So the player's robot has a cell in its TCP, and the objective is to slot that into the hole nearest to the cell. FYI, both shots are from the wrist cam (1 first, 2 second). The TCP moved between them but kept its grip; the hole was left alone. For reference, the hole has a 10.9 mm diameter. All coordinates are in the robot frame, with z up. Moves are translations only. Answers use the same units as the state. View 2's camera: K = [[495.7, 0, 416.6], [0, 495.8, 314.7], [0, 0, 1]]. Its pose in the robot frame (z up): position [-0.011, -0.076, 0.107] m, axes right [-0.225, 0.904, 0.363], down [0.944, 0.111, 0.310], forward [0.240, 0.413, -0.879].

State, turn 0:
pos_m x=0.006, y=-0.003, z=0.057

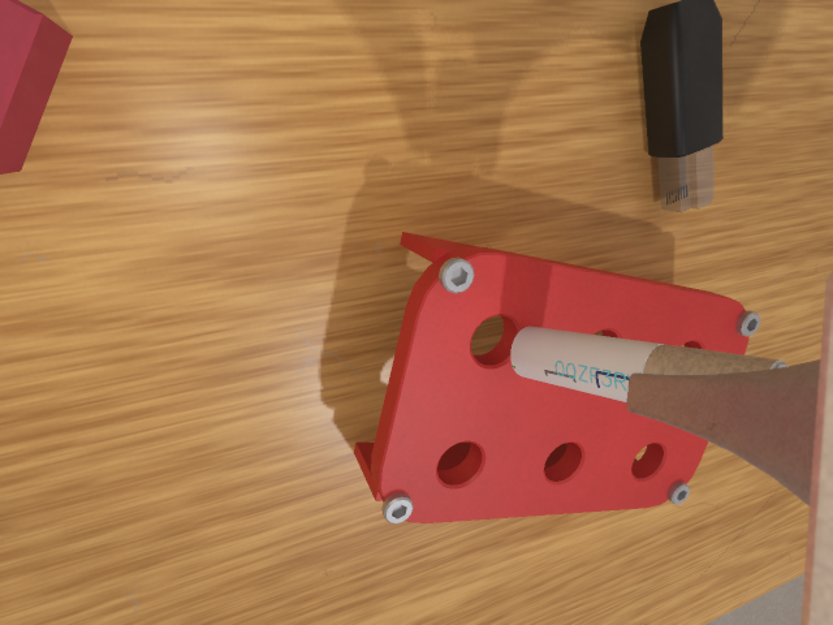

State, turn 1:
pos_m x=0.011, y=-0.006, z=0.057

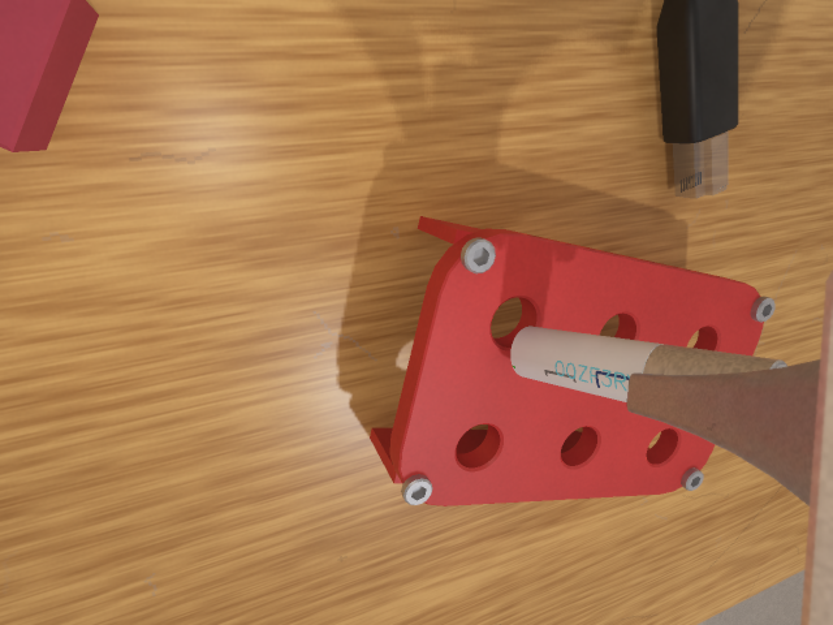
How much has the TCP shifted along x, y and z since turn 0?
x=0.005, y=-0.003, z=0.000

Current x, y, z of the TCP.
x=0.011, y=-0.006, z=0.057
